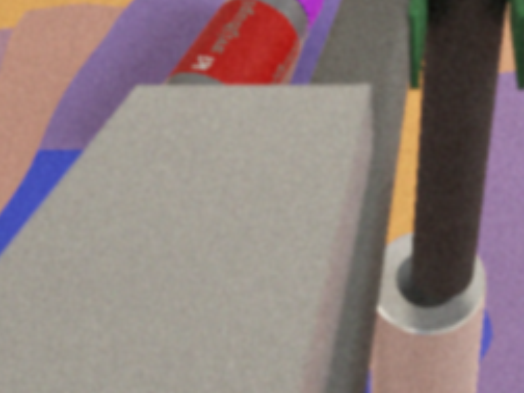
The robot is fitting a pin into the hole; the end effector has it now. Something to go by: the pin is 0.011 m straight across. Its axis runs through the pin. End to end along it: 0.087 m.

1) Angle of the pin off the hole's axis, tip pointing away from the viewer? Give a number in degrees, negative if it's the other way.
0.0
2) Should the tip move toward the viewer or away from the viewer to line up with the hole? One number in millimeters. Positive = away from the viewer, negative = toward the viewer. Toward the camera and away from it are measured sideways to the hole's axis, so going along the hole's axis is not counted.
2.1
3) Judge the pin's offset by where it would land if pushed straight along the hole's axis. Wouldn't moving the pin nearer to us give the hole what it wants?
No
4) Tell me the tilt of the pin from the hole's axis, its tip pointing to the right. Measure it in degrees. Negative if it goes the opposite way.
-1.3
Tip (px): (442, 269)
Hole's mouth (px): (427, 278)
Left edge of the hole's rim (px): (395, 276)
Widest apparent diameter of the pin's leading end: 64 px
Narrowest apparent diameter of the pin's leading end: 56 px
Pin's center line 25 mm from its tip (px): (451, 171)
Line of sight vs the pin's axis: 34.6°
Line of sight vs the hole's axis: 34.0°
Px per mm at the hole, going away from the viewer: 5.1
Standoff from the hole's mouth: 5.9 mm
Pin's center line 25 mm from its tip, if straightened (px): (447, 171)
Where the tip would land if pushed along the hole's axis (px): (441, 290)
